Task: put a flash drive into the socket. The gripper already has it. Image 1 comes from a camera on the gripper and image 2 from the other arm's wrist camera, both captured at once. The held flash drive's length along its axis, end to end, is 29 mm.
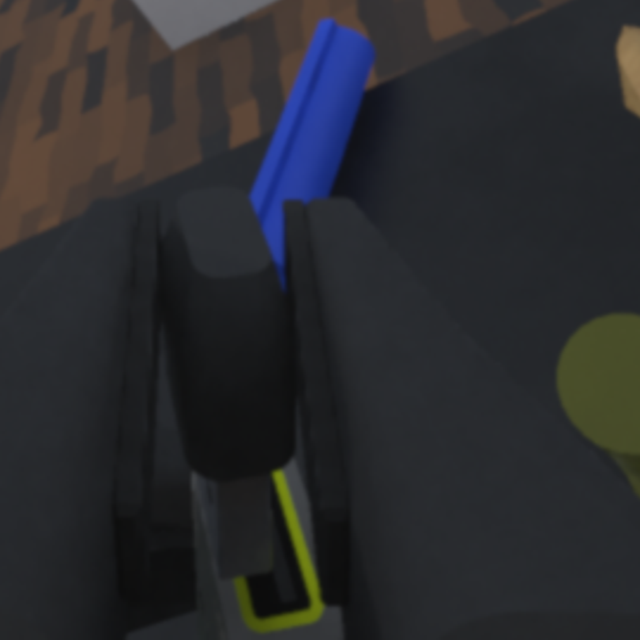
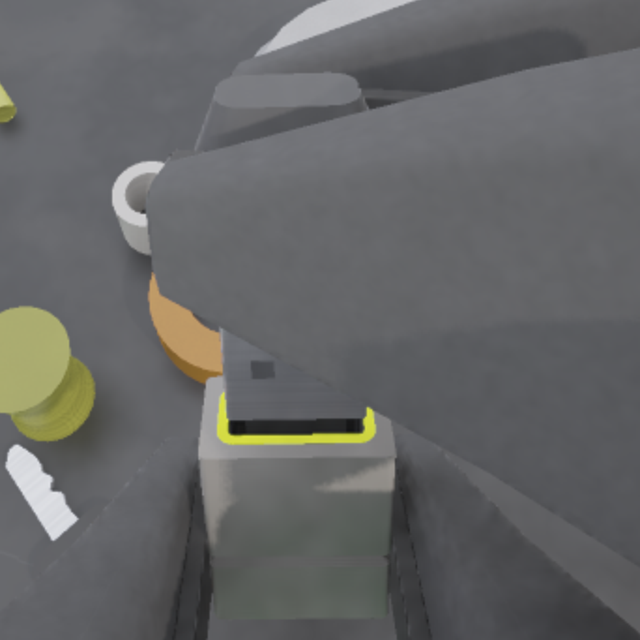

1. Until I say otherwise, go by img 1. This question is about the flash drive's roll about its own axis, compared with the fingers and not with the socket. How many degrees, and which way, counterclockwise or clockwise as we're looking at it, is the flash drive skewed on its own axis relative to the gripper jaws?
12 degrees counterclockwise

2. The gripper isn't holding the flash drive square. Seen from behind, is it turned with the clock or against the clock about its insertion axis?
It's turned against the clock.

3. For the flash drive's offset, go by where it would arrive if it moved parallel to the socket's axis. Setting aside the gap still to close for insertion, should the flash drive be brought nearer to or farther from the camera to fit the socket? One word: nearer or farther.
farther
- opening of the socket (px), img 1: (264, 540)
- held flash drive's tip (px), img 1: (228, 508)
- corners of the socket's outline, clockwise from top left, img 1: (220, 480), (272, 470), (314, 609), (254, 621)
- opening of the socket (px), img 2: (295, 413)
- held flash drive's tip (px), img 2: (295, 401)
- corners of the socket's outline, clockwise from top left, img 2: (230, 394), (360, 392), (365, 434), (226, 436)
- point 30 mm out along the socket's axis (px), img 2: (287, 124)
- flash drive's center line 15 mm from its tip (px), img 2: (291, 258)
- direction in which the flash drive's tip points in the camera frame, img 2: [0.04, 0.91, 0.42]
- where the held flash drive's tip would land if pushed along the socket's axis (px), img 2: (296, 440)
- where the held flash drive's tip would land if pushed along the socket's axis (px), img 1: (230, 548)

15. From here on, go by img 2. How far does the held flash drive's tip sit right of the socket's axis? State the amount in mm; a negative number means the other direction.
0.1
